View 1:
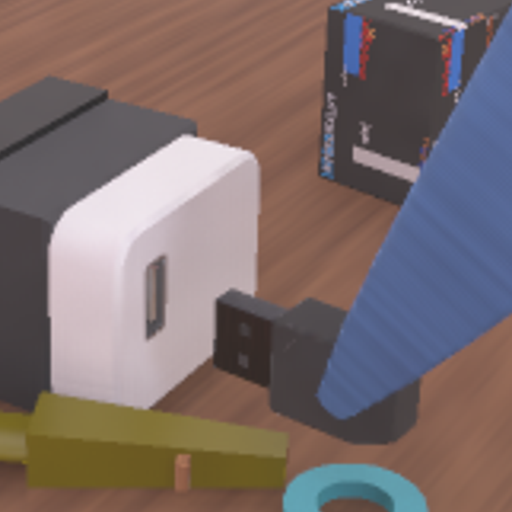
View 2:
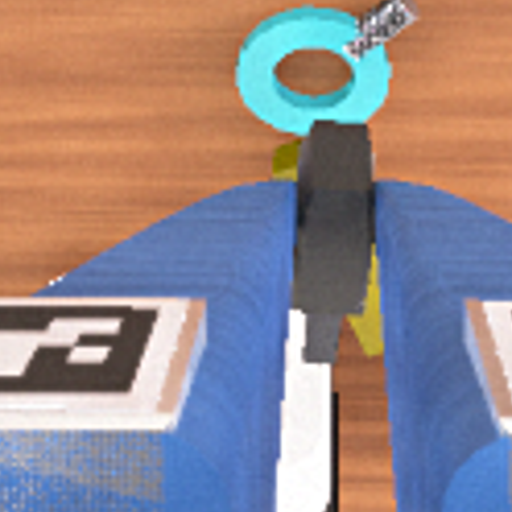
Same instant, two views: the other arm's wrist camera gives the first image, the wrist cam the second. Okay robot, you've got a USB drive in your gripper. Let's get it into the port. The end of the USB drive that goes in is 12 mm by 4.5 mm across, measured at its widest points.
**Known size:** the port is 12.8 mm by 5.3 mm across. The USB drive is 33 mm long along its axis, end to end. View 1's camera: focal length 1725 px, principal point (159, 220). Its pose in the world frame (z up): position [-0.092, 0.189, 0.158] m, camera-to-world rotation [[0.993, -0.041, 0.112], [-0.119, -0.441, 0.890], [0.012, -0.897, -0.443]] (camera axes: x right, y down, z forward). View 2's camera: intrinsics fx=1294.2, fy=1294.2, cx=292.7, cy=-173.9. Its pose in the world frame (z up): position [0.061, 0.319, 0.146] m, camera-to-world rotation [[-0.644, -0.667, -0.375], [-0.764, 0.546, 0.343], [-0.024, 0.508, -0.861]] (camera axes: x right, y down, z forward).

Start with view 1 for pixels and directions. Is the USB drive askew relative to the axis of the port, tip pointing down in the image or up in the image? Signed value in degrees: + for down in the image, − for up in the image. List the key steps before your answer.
Tip at (221, 327)
30 mm back along its center line: (392, 393)
If it were straight, that would be at (401, 384)
The difference has a component of 11.2 px down in the image
At about 7.01 px/mm, that's 11.2 / 7.01 = 1.6 mm
Its rear end leans asin(1.6 / 30) = 3° that way, so its tip points up in the image
Answer: -3
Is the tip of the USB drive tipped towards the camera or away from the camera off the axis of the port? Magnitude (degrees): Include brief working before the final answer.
If it were straight, the USB drive would be seen about 65° from end-on
It's seen about 61° from end-on
Its rear end leans 65 - 61 = 4° towards the camera, so its tip points away from the camera
Answer: 4° away
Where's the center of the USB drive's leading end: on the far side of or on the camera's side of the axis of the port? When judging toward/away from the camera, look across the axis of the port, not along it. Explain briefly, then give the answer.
View 1: tip at (221, 327), port at (155, 297)
View 2: tip at (319, 327), port at (254, 381)
Let g be the gap along the axis, d the offset away from view 1's camera, and s the offset downward in view 1
s ≈ 1.3 mm
In view 1 it looks 11.0 mm out along the axis: 0.89 g + 0.46 d = 11.0
In view 2 it looks 9.2 mm across the axis (right is positive): -0.78 d + 0.62 s = 9.2
Solving: g = 17.9 mm, d = -10.8 mm
Answer: camera's side
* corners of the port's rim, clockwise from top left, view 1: (146, 269), (164, 256), (163, 325), (146, 338)
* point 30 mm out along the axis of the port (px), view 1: (319, 349)
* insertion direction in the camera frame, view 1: [-0.85, -0.25, 0.47]
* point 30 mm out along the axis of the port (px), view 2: (247, 239)
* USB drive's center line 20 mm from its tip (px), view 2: (331, 225)
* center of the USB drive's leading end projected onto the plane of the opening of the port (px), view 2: (320, 411)
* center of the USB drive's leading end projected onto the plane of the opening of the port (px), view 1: (122, 295)
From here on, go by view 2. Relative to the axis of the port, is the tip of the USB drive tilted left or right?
left
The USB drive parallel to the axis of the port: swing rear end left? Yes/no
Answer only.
yes
